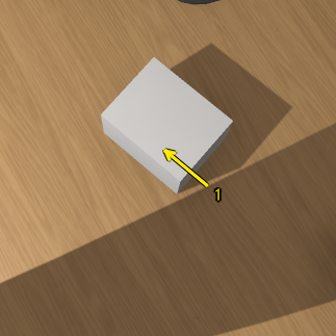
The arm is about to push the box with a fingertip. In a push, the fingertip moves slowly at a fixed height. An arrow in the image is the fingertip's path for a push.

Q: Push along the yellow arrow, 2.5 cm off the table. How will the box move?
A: It slides, and turns clockwise by about 10° (seen from above).
